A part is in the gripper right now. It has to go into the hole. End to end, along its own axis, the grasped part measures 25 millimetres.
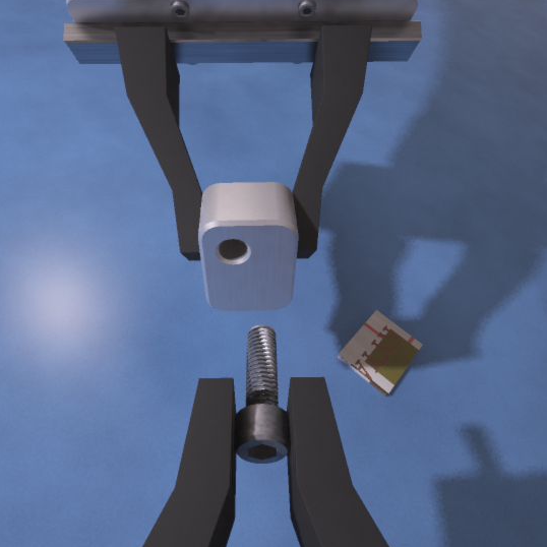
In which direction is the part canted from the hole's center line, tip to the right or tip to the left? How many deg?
right, 1.8°
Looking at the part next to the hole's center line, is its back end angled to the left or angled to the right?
left
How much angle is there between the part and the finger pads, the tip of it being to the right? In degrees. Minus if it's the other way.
0.8
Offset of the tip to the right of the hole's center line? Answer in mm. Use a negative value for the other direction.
6.1
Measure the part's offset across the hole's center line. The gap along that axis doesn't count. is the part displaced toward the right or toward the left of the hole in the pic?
toward the right
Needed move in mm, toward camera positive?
-1.8 mm
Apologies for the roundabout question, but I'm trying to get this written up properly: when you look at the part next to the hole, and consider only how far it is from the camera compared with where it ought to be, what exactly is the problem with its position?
It's too close to the camera
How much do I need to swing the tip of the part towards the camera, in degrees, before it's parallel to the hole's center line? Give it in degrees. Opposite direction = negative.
5.2
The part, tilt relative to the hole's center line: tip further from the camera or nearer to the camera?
further
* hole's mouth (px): x=233, y=252
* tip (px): x=261, y=333
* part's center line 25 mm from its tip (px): x=262, y=451
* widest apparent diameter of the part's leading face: 28 px
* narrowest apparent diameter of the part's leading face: 18 px
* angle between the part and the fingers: 6.5°
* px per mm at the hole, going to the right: 4.0
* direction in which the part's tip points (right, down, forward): [0.00, -0.66, 0.75]
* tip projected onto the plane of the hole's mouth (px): x=258, y=246
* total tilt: 5.5°
